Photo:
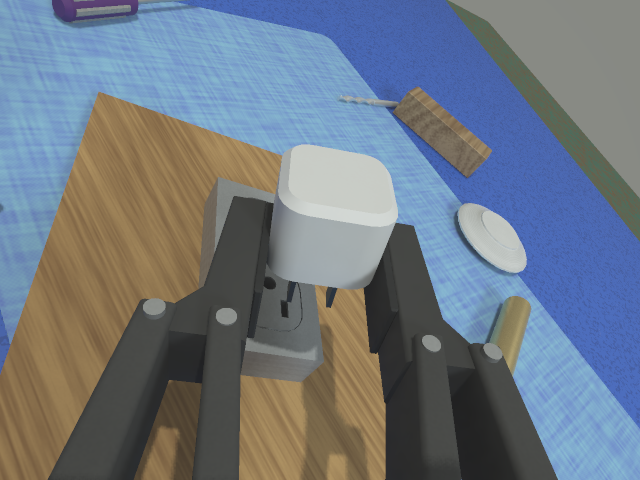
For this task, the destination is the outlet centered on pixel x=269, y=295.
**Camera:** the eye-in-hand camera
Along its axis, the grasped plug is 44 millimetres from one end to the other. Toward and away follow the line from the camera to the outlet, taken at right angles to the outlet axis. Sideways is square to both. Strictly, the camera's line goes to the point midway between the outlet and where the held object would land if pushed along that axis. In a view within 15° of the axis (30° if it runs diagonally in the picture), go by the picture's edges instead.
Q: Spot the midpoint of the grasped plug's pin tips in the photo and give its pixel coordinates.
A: [309, 286]
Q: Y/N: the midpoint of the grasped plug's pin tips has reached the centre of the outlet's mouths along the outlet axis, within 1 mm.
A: no
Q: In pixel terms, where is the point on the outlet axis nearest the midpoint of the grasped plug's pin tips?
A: [308, 245]
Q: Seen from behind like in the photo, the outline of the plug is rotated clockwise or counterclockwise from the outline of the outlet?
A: clockwise
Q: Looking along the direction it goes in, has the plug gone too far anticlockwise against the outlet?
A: No
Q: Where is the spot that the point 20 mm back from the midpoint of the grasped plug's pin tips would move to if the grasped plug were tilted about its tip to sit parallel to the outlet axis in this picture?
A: [340, 250]
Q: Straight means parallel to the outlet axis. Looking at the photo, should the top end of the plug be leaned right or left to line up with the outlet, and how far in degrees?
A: Right, 17°
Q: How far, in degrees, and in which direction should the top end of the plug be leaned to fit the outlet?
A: 17° to the right
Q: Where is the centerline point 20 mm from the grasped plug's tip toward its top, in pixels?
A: [321, 241]
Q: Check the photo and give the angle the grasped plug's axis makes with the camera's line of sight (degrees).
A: 44
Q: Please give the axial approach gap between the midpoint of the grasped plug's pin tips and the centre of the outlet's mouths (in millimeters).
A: 33.9
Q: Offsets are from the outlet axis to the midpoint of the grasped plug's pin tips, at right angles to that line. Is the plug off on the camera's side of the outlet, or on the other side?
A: the camera's side
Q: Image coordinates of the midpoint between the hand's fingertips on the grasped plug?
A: [320, 234]
